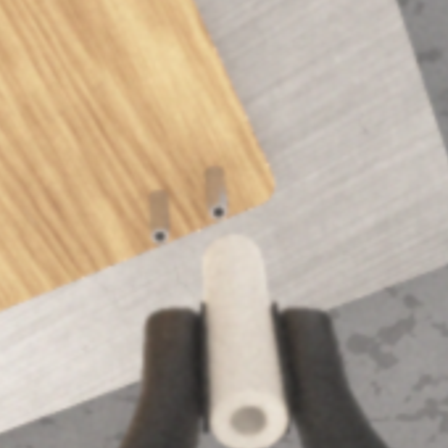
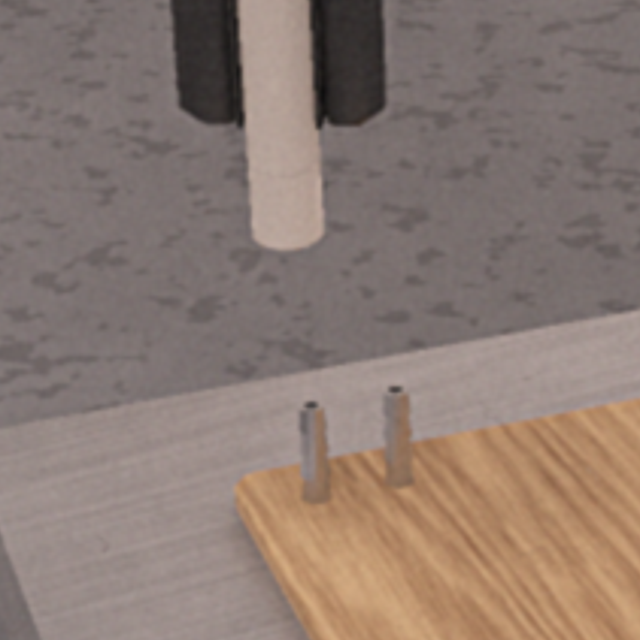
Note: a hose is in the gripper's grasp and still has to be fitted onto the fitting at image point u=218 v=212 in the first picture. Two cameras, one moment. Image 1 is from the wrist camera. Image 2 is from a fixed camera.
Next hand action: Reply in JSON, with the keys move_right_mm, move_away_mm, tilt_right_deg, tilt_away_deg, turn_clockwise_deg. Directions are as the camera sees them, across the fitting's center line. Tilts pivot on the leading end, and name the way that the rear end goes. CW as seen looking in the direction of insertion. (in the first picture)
{"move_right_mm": -1.3, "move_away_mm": 8.5, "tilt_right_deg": 0, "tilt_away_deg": 5, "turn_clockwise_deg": 0}
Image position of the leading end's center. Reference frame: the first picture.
[232, 260]
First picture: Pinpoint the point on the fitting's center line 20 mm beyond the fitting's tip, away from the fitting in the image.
[225, 273]
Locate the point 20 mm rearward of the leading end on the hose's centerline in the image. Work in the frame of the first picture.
[239, 331]
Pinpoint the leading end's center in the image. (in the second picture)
[288, 234]
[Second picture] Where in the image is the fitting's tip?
[311, 405]
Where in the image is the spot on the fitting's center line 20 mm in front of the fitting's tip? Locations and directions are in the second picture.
[303, 270]
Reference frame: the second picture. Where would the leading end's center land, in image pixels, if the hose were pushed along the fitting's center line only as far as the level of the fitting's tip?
[300, 436]
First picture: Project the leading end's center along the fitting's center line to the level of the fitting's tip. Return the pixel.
[221, 169]
